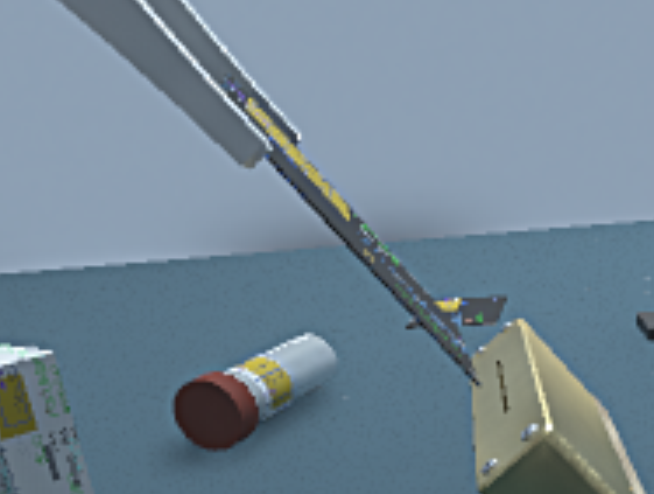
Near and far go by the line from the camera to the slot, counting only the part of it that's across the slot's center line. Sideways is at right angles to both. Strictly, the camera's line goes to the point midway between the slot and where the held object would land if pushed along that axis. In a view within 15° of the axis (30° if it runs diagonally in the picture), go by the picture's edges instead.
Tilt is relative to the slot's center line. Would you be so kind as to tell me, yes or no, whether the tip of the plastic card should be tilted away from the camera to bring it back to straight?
No
